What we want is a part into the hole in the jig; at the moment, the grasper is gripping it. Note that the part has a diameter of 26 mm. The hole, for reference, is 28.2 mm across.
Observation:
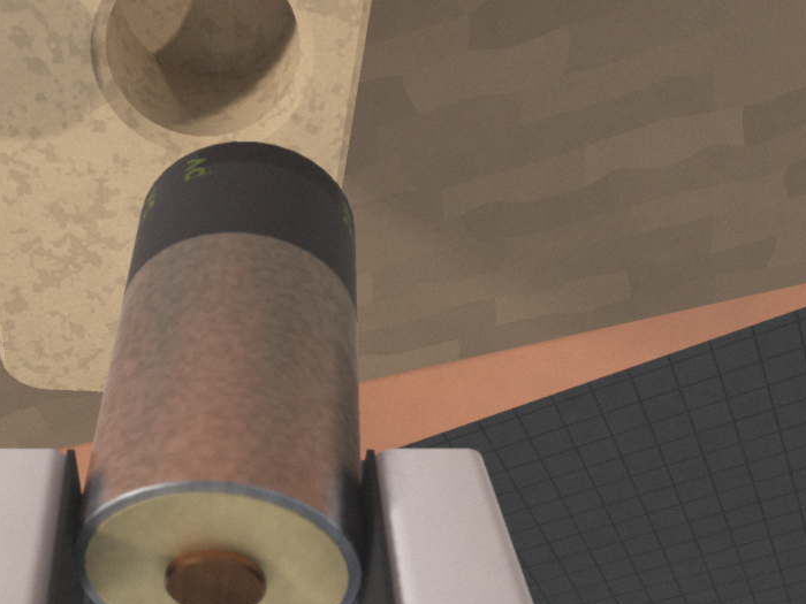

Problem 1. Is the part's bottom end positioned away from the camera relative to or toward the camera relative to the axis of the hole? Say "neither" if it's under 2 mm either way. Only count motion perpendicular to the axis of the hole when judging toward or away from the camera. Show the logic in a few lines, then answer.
Leading end at (246, 234), hole at (202, 57)
Gap along the axis ≈ 37.6 mm
Pushed straight in, it lands at (247, 76)
Its miss has a component of 17.6 px away from the camera
Scale that way ≈ 6.5 px/mm
Offset = 17.6 / 6.5 = 2.7 mm
Answer: away
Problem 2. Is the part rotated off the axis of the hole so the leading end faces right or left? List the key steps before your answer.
Leading end at (246, 234)
50 mm back along its center line: (215, 577)
If it were straight, that would be at (246, 577)
The difference has a component of 30.5 px left
At about 11.26 px/mm, that's 30.5 / 11.26 = 2.7 mm
Its back end leans asin(2.7 / 50) = 3° that way, so its leading end points right
Answer: right
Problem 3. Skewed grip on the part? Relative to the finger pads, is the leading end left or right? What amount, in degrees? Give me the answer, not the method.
right, 4°
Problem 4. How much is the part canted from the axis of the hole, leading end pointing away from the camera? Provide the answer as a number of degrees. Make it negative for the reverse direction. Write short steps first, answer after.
Leading end at (246, 234)
50 mm back along its center line: (215, 577)
If it were straight, that would be at (246, 577)
The difference has a component of 0.8 px away from the camera
At about 6.39 px/mm, that's 0.8 / 6.39 = 0.1 mm
Its back end leans asin(0.1 / 50) = 0° that way
Answer: 0
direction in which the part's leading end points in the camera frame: [0.07, -0.75, 0.66]
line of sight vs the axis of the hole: 28°
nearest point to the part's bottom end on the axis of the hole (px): (193, 213)
